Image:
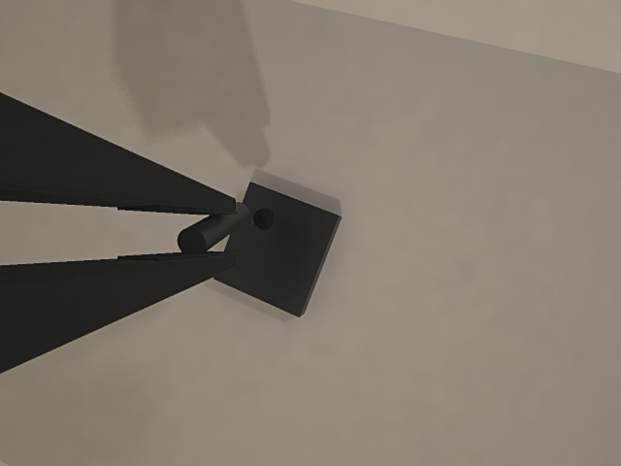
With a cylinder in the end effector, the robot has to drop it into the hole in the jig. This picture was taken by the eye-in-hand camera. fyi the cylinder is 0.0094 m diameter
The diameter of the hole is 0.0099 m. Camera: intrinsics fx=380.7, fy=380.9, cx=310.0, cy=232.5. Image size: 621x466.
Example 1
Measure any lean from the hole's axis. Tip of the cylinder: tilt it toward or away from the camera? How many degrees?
Toward, 4°
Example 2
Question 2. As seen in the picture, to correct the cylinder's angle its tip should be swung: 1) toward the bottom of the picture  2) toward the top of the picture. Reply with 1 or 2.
1
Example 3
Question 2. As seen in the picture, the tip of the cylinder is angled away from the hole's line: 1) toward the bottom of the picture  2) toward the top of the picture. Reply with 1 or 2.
2
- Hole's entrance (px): (262, 218)
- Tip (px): (238, 213)
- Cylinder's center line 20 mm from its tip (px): (217, 226)
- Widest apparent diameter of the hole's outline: 21 px
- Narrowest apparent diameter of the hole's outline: 20 px
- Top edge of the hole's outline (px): (264, 208)
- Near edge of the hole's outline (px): (272, 220)
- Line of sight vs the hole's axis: 19°
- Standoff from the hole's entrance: 29.5 mm
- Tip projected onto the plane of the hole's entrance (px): (262, 218)
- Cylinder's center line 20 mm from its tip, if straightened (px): (216, 208)
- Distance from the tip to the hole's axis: 0.2 mm
